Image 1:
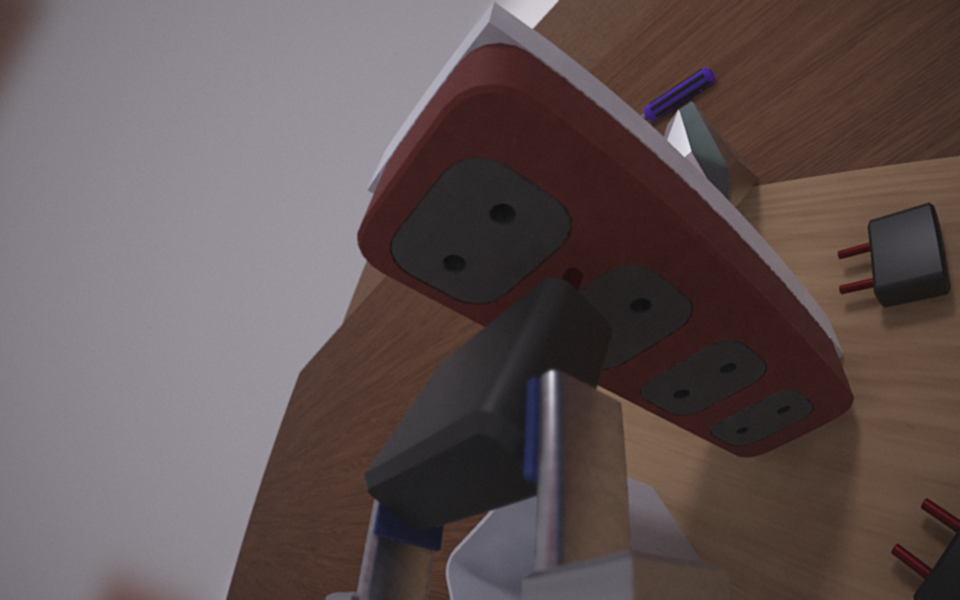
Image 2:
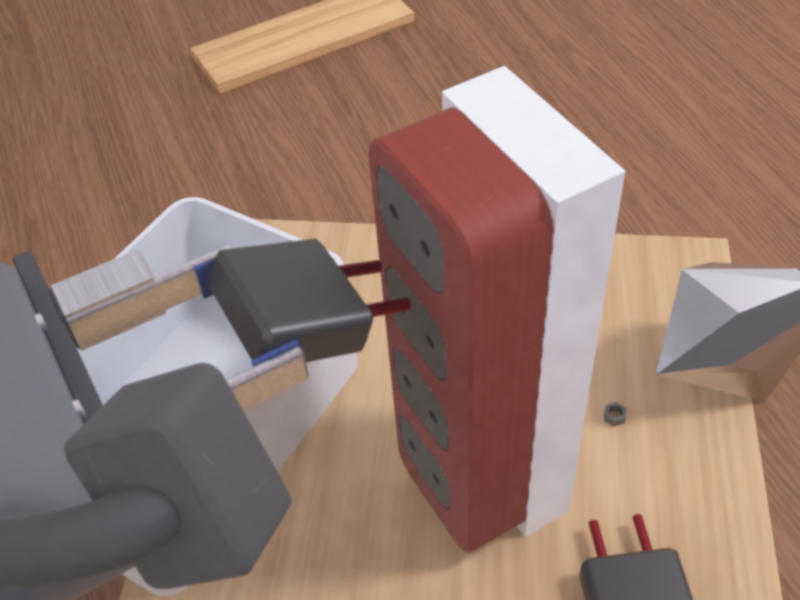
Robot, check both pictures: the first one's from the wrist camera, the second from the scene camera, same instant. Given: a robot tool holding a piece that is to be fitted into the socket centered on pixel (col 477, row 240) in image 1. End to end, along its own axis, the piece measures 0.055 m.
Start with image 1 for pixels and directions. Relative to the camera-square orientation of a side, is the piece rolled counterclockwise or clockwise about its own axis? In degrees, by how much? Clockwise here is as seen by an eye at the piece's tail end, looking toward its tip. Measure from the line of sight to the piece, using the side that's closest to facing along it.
Clockwise, 21.0 degrees
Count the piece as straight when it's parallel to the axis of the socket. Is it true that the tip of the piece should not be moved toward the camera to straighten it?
No
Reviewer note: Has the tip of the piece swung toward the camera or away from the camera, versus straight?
The tip has swung 11.6° away from the camera.
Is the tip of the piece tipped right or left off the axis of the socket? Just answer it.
Right
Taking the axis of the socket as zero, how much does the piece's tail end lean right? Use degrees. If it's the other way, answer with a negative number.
-17.2
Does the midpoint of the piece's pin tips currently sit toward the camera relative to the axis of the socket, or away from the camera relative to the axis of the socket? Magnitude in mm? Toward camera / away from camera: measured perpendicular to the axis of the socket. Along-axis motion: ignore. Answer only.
Away, 9.3 mm
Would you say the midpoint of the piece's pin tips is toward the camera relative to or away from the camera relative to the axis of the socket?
Away
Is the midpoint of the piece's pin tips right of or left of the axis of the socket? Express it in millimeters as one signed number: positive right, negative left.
+16.1
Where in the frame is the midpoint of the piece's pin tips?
(545, 297)
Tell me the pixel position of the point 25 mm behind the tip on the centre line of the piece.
(509, 367)
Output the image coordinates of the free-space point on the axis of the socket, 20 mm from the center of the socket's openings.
(468, 305)
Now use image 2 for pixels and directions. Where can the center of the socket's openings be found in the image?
(409, 230)
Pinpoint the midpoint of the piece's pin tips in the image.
(393, 284)
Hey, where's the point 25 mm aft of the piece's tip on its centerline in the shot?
(324, 295)
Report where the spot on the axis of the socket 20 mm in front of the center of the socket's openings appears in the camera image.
(352, 256)
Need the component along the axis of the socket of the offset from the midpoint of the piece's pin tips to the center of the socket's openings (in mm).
7.9 mm
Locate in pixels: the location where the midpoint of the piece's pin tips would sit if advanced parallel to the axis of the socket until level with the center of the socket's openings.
(415, 274)
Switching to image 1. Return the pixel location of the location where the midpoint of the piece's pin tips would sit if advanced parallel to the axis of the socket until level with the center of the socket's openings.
(545, 273)
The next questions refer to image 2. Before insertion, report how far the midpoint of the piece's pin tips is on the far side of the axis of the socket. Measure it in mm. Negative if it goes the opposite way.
+12.9
